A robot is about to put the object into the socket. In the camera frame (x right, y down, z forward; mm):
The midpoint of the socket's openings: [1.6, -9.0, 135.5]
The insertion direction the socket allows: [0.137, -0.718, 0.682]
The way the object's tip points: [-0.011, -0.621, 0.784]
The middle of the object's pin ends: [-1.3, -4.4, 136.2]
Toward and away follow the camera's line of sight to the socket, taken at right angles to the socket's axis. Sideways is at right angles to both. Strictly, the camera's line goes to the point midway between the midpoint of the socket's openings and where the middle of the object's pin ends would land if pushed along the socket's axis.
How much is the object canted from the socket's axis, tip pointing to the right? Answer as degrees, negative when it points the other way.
-7.2
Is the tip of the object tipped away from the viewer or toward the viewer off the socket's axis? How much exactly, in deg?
away, 9.3 degrees
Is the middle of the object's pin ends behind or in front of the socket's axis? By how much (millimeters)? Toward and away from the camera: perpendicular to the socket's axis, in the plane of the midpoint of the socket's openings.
behind, 3.9 mm
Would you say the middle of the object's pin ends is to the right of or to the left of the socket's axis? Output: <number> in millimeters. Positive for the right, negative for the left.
-1.9
